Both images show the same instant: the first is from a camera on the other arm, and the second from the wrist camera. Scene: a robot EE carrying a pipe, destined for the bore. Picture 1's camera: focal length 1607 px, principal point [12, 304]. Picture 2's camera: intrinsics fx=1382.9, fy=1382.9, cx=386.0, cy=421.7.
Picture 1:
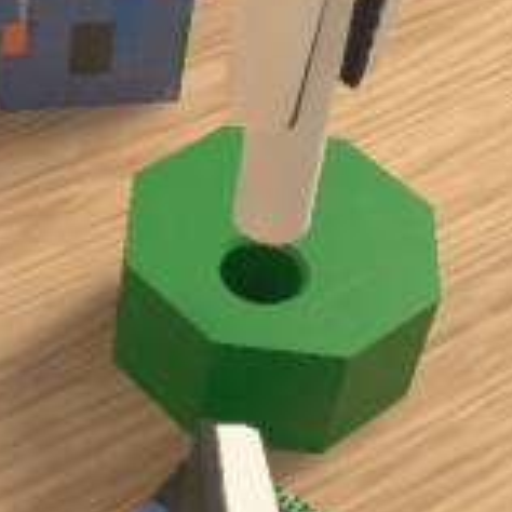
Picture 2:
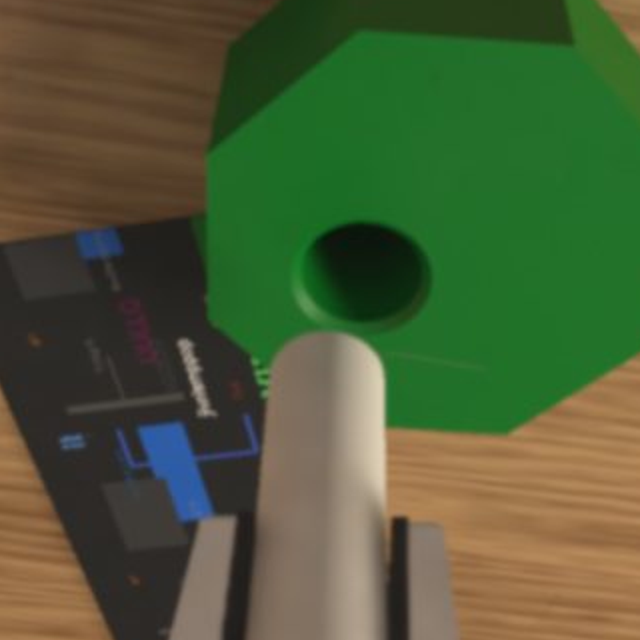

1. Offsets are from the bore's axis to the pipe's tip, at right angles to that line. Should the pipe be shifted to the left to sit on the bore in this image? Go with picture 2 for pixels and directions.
No
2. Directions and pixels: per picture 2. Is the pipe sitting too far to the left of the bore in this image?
Yes
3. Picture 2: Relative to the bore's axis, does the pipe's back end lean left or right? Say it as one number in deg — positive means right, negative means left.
1
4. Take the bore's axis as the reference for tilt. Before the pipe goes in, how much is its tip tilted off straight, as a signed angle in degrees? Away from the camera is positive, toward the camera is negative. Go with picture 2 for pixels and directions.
+3°
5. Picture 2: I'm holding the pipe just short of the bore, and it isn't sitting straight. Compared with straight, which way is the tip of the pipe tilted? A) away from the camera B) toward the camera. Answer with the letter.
A
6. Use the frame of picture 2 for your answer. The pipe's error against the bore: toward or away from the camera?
Away
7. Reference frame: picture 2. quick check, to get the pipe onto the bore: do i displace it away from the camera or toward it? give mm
toward the camera, 2.2 mm
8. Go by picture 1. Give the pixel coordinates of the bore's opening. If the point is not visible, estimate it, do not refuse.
[261, 269]
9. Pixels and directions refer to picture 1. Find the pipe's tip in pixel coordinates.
[270, 218]
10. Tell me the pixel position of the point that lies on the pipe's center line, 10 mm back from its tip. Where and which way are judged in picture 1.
[278, 176]
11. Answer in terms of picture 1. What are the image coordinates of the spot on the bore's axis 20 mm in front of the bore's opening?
[278, 194]
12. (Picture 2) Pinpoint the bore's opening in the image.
[361, 279]
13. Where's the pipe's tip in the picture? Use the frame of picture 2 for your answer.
[326, 378]
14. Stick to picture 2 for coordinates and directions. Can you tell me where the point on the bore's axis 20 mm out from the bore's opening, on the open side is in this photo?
[358, 376]
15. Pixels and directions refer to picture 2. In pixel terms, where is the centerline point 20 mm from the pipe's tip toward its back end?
[322, 485]
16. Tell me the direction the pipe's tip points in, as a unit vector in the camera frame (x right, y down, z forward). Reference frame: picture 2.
[-0.01, -0.62, 0.79]
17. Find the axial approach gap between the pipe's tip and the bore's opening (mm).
17.9
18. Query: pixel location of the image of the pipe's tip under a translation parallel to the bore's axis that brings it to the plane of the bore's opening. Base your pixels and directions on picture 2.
[331, 292]
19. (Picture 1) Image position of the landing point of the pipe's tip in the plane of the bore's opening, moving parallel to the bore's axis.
[255, 285]
